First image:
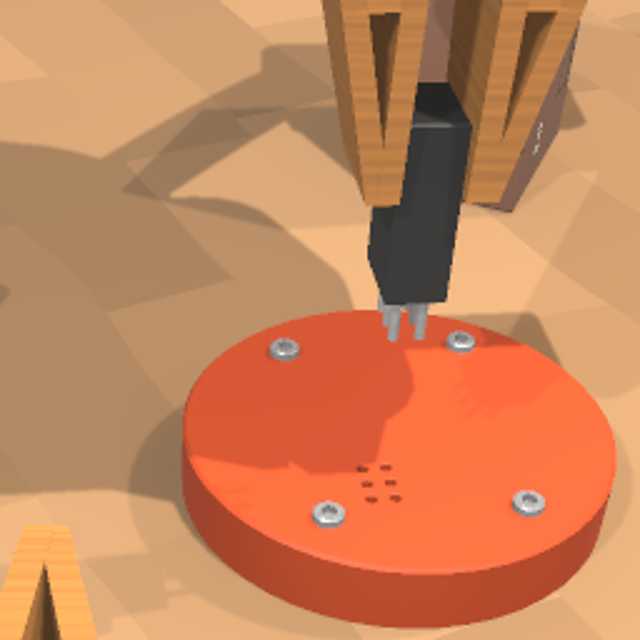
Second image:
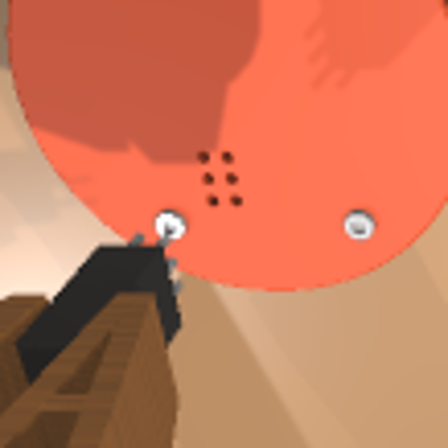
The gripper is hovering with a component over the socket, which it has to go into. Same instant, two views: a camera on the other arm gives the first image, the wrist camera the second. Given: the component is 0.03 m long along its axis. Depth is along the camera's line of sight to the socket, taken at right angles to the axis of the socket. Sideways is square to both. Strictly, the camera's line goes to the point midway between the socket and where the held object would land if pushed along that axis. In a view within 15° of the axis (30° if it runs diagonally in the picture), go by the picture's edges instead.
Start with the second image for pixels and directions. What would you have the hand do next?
It's lined up and straight, so slide it straight in.
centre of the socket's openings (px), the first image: (378, 482)
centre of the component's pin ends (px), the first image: (400, 323)
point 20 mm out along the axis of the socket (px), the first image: (393, 366)
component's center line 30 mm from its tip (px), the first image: (427, 103)
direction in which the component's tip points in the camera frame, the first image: [-0.04, 0.72, 0.70]
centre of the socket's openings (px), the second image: (219, 179)
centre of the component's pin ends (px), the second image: (159, 261)
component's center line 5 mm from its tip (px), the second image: (146, 279)
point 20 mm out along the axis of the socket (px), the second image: (175, 238)
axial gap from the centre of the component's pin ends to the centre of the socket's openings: 26.8 mm
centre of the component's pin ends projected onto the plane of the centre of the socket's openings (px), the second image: (220, 179)
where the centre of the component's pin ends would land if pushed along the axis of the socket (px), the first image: (379, 482)
